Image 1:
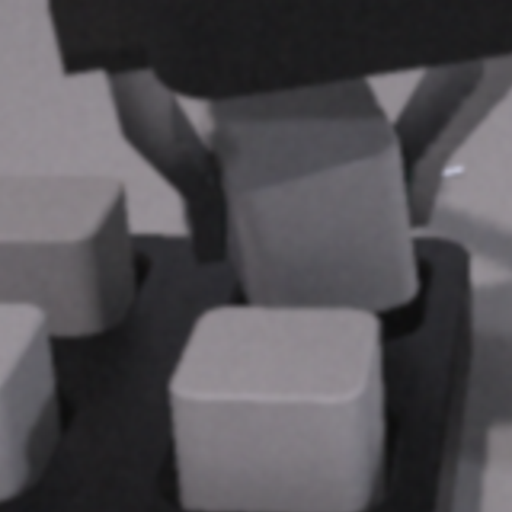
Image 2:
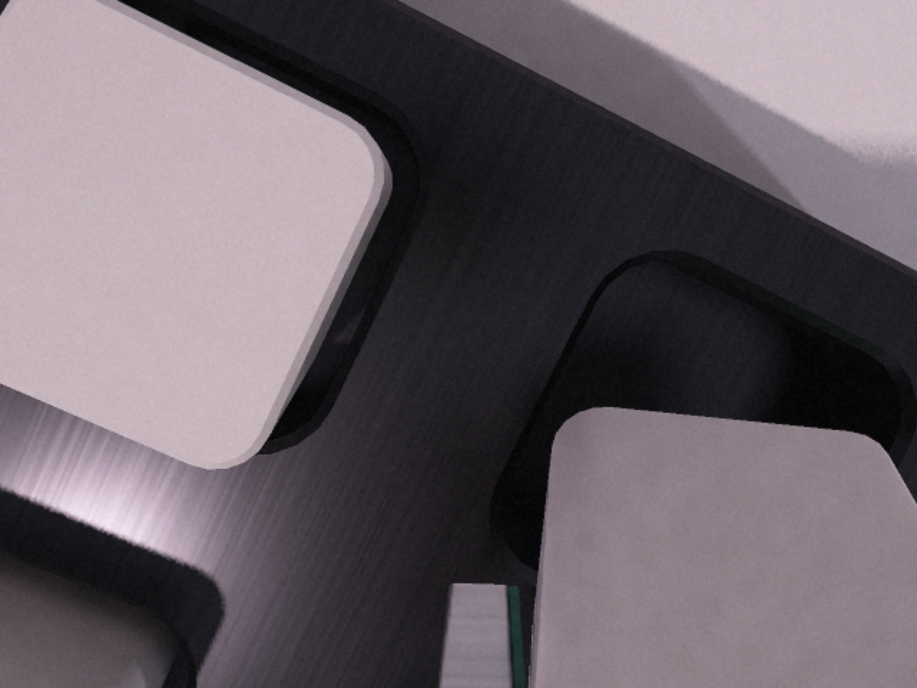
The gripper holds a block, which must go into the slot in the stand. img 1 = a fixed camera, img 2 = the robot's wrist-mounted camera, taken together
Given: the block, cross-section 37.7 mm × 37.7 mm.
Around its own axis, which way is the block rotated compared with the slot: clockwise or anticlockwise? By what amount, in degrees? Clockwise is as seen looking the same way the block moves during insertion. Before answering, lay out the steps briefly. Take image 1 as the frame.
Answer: Across its leading end, its midline runs from (248, 292) to (395, 248)
Matched to the slot, that would run from (246, 271) to (398, 269)
So it's rolled about 23° anticlockwise
Answer: 23° anticlockwise
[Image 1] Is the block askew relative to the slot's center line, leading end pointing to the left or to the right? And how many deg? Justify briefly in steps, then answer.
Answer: Leading end at (322, 270)
30 mm back along its center line: (304, 174)
If it were straight, that would be at (315, 150)
The difference has a component of 11.8 px to the left
At about 4.48 px/mm, that's 11.8 / 4.48 = 2.6 mm
Its tail end leans asin(2.6 / 30) = 5° that way, so its leading end points to the right
Answer: 5° right
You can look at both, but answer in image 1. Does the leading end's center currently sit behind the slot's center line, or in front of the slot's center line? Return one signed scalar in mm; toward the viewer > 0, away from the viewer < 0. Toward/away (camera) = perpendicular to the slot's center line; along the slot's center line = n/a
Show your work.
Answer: Image 1: leading end at (322, 270), slot at (329, 293)
Image 2: leading end at (699, 550), slot at (704, 467)
Let g be the gap along the axis, d the offset away from image 1's camera, and s the offset to the right in image 1
s ≈ -1.5 mm
In image 1 it looks 5.5 mm out along the axis: 0.9 g + 0.44 d = 5.5
In image 2 it looks 7.8 mm across the axis (down is positive): -0.9 d - 0.43 s = 7.8
Solving: g = 10.0 mm, d = -8.0 mm
Answer: +8.0
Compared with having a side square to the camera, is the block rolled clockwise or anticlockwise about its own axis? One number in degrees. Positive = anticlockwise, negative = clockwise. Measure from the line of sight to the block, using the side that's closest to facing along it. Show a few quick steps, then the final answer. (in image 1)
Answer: Across its leading end, its midline runs from (248, 292) to (395, 248)
Square to the camera, that would run from (246, 284) to (398, 256)
So it's rolled about 9° anticlockwise
Answer: +9
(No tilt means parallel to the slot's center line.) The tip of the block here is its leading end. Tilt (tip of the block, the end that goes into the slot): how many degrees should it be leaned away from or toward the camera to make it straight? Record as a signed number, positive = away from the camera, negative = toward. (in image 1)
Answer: -19°
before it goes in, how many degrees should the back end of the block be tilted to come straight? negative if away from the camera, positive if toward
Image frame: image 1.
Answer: -19°
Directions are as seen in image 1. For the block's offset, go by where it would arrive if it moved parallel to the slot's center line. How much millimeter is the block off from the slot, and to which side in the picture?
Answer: 1.5 mm to the left
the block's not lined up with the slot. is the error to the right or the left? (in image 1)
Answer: to the left
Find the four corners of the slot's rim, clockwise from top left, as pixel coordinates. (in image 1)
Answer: (253, 253), (431, 255), (415, 339), (220, 335)
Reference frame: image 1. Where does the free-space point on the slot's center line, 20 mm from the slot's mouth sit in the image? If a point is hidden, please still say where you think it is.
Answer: (325, 217)
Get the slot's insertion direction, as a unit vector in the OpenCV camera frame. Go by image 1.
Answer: [0.07, 0.91, 0.42]
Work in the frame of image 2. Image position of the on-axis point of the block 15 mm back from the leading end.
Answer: (716, 641)
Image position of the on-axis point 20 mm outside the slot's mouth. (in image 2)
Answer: (765, 522)
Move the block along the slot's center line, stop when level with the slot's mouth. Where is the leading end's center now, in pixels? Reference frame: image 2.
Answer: (674, 520)
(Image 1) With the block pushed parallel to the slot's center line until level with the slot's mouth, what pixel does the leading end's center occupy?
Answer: (324, 309)
